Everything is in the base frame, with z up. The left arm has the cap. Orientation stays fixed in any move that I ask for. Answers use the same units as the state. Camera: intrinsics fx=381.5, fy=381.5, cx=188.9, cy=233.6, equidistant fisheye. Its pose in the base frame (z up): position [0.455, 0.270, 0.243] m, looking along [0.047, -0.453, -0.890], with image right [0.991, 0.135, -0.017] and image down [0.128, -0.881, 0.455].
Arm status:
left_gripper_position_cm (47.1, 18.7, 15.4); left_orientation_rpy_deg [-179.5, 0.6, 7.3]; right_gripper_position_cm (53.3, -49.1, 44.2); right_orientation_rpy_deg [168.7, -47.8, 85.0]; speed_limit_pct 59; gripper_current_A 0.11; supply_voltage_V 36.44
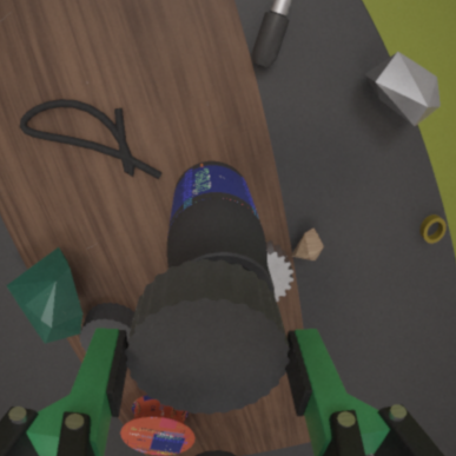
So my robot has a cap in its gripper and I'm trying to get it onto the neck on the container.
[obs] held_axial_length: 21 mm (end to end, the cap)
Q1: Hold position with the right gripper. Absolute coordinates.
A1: (53.3, -49.1, 44.2)
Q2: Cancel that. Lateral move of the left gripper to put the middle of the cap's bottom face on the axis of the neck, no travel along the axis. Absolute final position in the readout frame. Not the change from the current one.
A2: (47.9, 18.0, 15.4)
